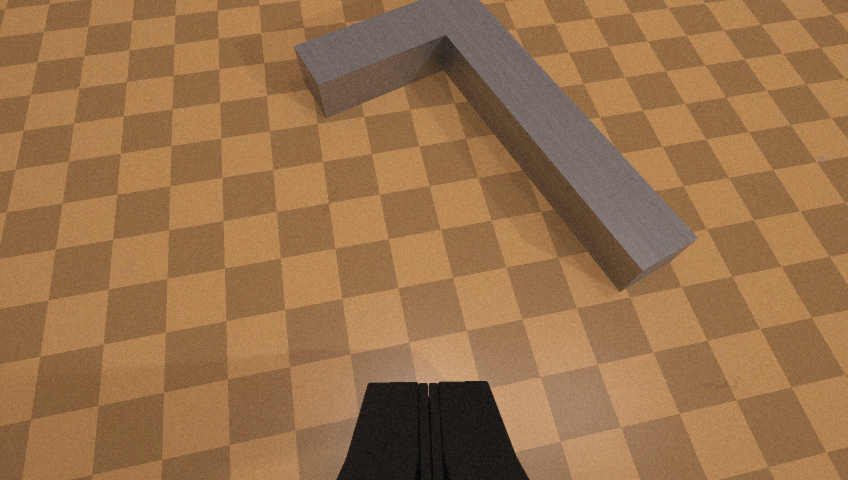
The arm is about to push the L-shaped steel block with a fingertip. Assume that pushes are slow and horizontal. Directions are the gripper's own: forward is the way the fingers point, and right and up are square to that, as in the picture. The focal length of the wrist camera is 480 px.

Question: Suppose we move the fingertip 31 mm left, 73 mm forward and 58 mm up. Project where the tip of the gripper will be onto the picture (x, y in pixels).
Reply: [310, 56]

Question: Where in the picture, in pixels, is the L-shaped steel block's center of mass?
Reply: [485, 101]

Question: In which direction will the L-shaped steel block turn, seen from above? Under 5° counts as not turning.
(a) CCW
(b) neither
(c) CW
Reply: c
